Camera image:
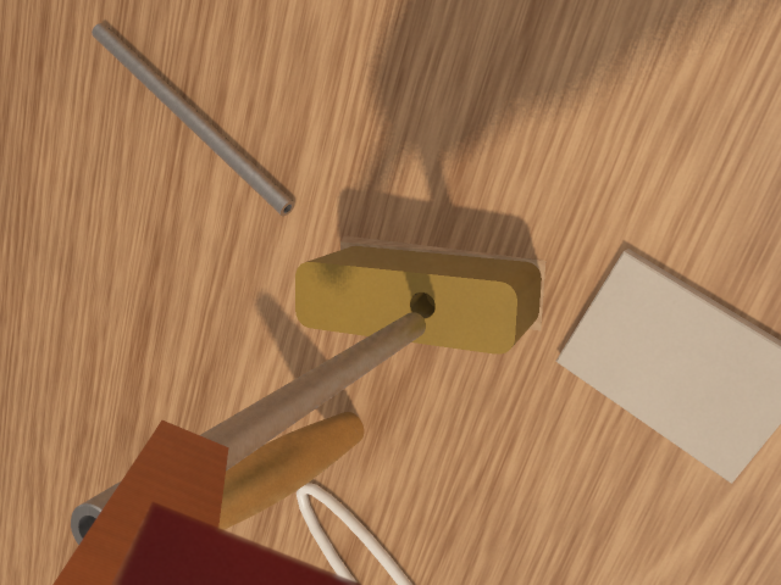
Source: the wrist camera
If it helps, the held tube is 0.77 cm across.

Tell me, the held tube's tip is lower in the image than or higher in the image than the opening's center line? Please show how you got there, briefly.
Tip at (413, 324), opening at (422, 305)
Gap along the axis ≈ 13.8 mm
Pushed straight in, it lands at (429, 314)
Its miss has a component of 8.1 px down in the image
Scale that way ≈ 3.1 px/mm
Offset = 8.1 / 3.1 = 2.6 mm
=> lower
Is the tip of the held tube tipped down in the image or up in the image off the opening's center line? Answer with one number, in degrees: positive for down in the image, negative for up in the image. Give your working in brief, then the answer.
Tip at (413, 324)
50 mm back along its center line: (342, 370)
If it were straight, that would be at (339, 375)
The difference has a component of 5.3 px up in the image
At about 4.03 px/mm, that's 5.3 / 4.03 = 1.3 mm
Its tail end leans asin(1.3 / 50) = 1° that way, so its tip points down in the image
=> 1
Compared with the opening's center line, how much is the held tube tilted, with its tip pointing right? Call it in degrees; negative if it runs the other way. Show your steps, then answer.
Tip at (413, 324)
50 mm back along its center line: (342, 370)
If it were straight, that would be at (339, 375)
The difference has a component of 2.9 px right
At about 3.85 px/mm, that's 2.9 / 3.85 = 0.8 mm
Its tail end leans asin(0.8 / 50) = 1° that way, so its tip points left
=> -1
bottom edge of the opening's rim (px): (422, 318)
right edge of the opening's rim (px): (435, 306)
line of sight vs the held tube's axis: 24°
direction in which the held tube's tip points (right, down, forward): [0.36, -0.18, 0.91]
